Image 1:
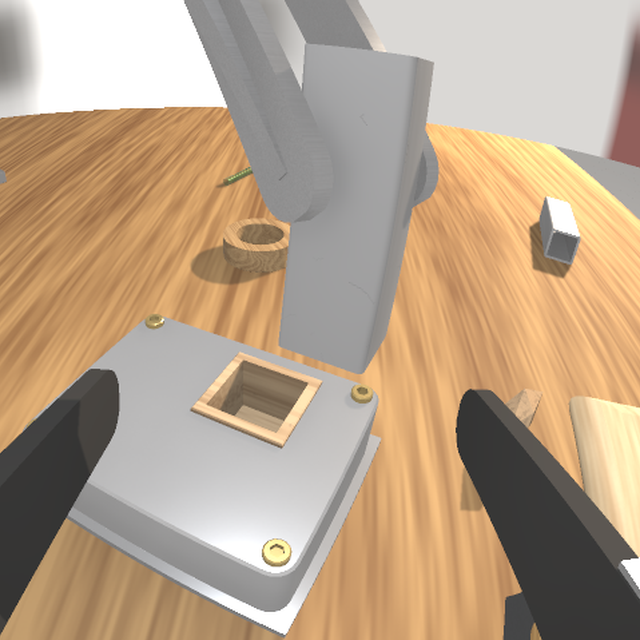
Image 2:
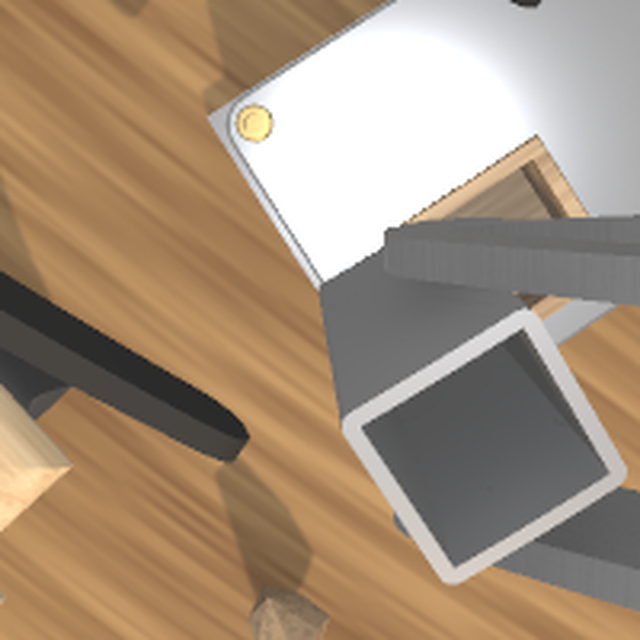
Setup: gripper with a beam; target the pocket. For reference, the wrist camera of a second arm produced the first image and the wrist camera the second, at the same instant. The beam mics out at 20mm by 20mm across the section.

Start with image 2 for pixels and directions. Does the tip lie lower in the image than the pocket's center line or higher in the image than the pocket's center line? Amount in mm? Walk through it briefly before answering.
Tip at (409, 309), pocket at (514, 245)
Gap along the axis ≈ 31.1 mm
Pushed straight in, it lands at (399, 288)
Its miss has a component of 42.2 px down in the image
Scale that way ≈ 5.71 px/mm
Offset = 42.2 / 5.71 = 7.4 mm
So: 7.4 mm lower

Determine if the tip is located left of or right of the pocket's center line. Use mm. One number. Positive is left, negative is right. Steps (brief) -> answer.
Tip at (409, 309), pocket at (514, 245)
Gap along the axis ≈ 31.1 mm
Pushed straight in, it lands at (399, 288)
Its miss has a component of 114.8 px left
Scale that way ≈ 5.71 px/mm
Offset = 114.8 / 5.71 = 20.1 mm
So: 20.1

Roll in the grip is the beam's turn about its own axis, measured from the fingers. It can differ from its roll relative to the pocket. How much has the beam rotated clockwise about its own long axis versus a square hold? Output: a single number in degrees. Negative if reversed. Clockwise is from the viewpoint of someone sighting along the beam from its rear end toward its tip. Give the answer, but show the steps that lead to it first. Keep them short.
Across its tip, its midline runs from (350, 344) to (467, 273)
Square in the fingers, that would run from (340, 313) to (476, 305)
So it's rolled about 29° counterclockwise
So: -29

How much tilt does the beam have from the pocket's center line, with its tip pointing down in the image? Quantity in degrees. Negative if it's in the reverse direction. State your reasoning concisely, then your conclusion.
Tip at (409, 309)
50 mm back along its center line: (466, 412)
If it were straight, that would be at (435, 367)
The difference has a component of 45.9 px down in the image
At about 9.76 px/mm, that's 45.9 / 9.76 = 4.7 mm
Its rear end leans asin(4.7 / 50) = 5° that way, so its tip points up in the image
So: -5
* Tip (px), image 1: (334, 339)
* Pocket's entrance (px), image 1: (258, 393)
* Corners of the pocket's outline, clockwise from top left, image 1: (243, 359), (308, 382), (276, 432), (206, 404)
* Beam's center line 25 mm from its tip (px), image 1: (351, 235)
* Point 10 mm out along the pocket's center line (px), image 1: (259, 367)
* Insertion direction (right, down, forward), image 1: [0.02, 0.79, 0.62]
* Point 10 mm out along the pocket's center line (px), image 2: (523, 248)
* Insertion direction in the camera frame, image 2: [-0.01, 0.05, 1.00]
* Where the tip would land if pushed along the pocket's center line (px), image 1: (320, 430)

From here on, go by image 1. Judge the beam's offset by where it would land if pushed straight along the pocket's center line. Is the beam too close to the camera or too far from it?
Too close

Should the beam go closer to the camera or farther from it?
Farther
